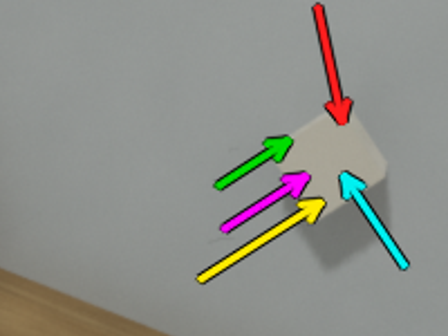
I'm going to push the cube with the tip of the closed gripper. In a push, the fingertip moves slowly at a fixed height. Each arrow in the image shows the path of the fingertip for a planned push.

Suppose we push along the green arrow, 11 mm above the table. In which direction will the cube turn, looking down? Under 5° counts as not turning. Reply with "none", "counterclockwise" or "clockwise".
clockwise
